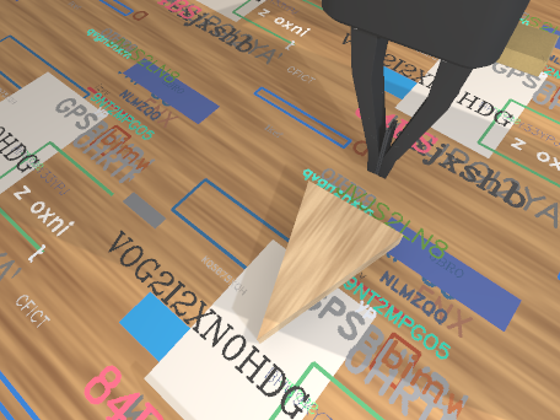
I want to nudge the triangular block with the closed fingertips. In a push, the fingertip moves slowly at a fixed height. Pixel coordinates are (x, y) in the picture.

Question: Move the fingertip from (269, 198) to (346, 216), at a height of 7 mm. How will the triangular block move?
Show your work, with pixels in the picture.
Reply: In the picture, it goes mostly right.
The center of mass is at (325, 250).
The push's line passes above the center of mass.
Pushing right, above the center of mass, turns it clockwise.
Answer: It slides, and turns clockwise by about 40° (seen from above).
